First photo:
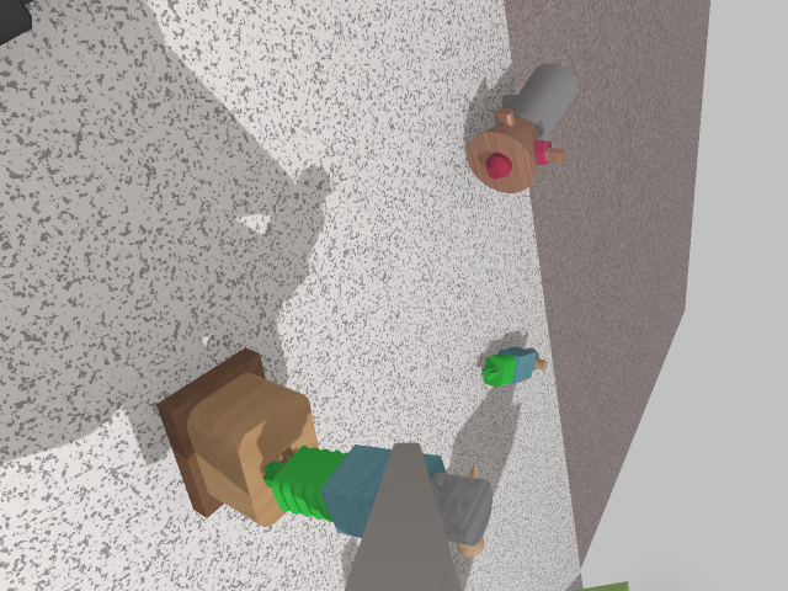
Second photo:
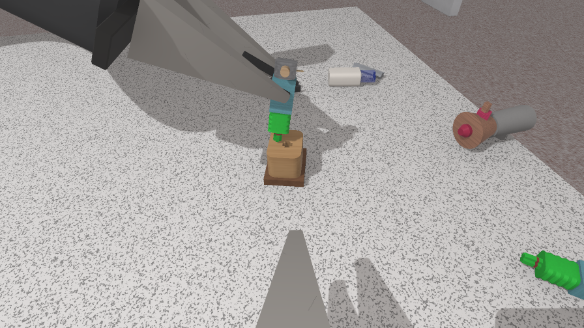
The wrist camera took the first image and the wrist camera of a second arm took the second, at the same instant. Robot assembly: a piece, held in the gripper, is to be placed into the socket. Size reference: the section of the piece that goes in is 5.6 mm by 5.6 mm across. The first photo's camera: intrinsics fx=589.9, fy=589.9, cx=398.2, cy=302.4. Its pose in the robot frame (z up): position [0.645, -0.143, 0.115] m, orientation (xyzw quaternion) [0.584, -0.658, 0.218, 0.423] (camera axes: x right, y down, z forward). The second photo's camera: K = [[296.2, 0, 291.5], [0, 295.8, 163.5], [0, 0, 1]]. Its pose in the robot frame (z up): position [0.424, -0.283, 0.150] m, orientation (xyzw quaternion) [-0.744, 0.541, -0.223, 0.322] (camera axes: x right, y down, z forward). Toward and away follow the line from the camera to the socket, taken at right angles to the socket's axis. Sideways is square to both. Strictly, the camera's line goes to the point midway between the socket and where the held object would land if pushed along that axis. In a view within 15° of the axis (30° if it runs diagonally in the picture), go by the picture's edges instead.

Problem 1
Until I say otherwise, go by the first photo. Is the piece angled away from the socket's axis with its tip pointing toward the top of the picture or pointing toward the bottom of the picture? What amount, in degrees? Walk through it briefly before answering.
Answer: Tip at (270, 473)
50 mm back along its center line: (468, 509)
If it were straight, that would be at (459, 573)
The difference has a component of 60.9 px toward the top of the picture
At about 5.74 px/mm, that's 60.9 / 5.74 = 10.6 mm
Its tail end leans asin(10.6 / 50) = 12° that way, so its tip points toward the bottom of the picture
Final answer: Down, 12 degrees
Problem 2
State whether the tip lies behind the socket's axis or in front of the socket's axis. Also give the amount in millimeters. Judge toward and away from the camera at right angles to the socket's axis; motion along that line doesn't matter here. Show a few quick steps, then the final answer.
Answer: The first photo: tip at (270, 473), socket at (289, 459)
The second photo: tip at (277, 140), socket at (287, 144)
Let g be the gap along the axis, d the offset away from the first photo's camera, and s the offset downward in the first photo
s ≈ 4.8 mm
In the first photo it looks -2.4 mm out along the axis: 0.79 g + 0.61 d - 0.01 s = -2.4
In the second photo it looks 2.9 mm out along the axis: 0.77 g - 0.58 d - 0.28 s = 2.9
Solving: g = 1.3 mm, d = -5.6 mm
Final answer: In front, 5.6 mm
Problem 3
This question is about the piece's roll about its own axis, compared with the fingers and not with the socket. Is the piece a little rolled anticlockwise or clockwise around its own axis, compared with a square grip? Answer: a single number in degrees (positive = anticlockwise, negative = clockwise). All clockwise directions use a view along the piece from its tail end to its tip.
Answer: -1
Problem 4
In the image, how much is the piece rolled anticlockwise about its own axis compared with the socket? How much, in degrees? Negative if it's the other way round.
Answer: 3
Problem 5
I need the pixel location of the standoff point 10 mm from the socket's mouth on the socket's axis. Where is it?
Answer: (320, 474)
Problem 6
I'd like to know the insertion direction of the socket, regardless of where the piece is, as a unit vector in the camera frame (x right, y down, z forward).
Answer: [-0.81, -0.21, 0.55]
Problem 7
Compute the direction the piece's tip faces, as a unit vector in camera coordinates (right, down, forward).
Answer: [-0.84, 0.02, 0.53]
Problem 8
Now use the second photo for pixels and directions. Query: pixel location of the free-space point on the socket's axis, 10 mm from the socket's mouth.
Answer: (287, 132)
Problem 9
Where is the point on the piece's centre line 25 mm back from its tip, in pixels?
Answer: (281, 105)
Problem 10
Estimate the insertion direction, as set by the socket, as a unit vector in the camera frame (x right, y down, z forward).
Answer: [0.02, 0.72, 0.69]
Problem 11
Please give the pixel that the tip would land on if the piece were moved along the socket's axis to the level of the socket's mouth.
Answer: (277, 141)
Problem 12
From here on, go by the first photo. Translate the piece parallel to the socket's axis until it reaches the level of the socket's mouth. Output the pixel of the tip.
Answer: (266, 471)
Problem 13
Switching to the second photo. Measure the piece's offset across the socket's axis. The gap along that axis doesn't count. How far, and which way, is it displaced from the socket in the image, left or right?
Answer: 6.7 mm left
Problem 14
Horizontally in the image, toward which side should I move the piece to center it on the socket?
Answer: The right.
